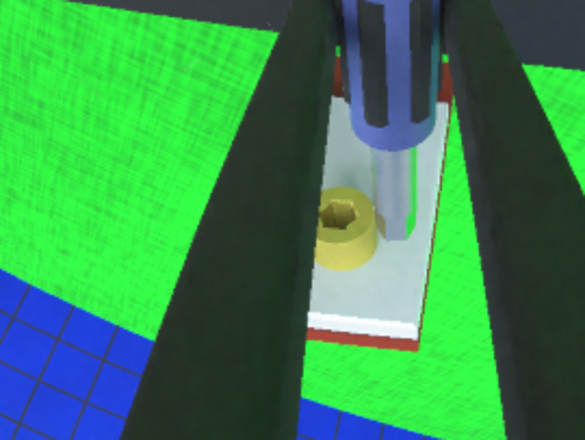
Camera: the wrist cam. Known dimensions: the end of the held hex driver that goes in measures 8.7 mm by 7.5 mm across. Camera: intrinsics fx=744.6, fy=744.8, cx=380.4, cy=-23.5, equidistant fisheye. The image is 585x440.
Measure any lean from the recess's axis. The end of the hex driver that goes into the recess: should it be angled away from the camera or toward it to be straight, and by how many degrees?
Toward the camera, 6°
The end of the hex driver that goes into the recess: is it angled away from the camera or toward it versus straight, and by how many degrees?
Away from the camera, 6°
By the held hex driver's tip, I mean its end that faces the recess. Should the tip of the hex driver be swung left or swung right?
It should be swung right.
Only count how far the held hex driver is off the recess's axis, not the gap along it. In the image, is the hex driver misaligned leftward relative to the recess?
No
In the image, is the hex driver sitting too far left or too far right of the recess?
Right
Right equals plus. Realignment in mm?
-12.4 mm
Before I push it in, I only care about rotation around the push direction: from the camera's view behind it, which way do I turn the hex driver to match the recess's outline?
Clockwise
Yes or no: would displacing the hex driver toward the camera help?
No
